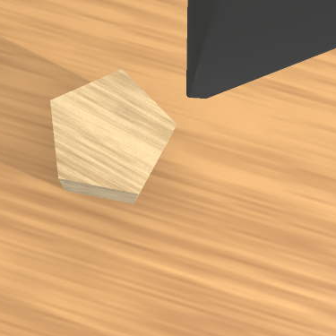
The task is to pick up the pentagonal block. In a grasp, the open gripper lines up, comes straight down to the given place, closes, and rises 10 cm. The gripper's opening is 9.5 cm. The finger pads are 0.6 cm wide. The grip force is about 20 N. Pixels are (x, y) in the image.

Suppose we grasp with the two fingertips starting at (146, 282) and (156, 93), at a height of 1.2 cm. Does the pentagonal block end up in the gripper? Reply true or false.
false
